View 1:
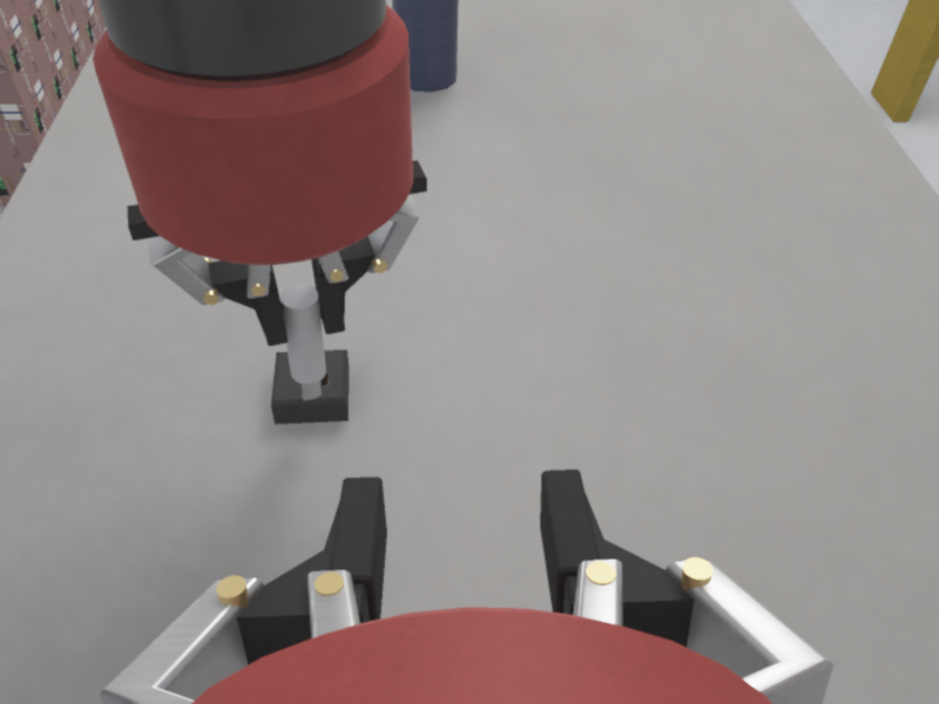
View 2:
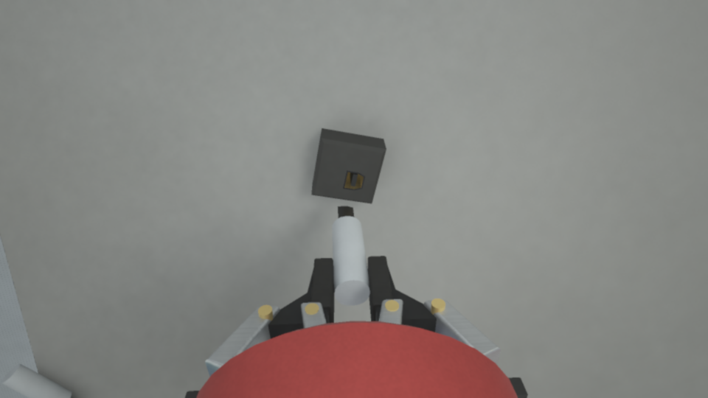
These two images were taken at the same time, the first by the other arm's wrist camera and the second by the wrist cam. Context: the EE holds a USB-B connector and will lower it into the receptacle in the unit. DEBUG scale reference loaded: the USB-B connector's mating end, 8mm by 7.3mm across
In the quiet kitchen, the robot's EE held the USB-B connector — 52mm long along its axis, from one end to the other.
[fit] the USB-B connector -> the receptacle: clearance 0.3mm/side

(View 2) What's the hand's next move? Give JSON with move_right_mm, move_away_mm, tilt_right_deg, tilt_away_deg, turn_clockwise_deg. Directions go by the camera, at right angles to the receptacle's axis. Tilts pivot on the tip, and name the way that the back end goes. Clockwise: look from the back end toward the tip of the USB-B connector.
{"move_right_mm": 5.2, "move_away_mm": -12.5, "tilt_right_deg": -1, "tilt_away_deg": -1, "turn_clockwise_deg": 13}
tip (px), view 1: (310, 391)
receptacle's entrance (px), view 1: (318, 379)
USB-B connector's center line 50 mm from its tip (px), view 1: (299, 299)
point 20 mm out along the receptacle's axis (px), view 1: (313, 345)
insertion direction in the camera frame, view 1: [-0.04, 0.70, 0.72]
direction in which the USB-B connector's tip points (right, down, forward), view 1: [-0.06, 0.69, 0.73]
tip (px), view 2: (345, 212)
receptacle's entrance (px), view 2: (354, 181)
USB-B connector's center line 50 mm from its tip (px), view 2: (352, 289)
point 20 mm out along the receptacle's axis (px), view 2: (356, 203)
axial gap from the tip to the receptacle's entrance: 7 mm
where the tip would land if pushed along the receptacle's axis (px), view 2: (345, 204)
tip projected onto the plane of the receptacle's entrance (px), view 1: (312, 404)
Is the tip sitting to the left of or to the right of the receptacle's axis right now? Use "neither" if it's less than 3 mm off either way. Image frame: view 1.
left
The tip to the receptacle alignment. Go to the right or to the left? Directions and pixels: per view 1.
right
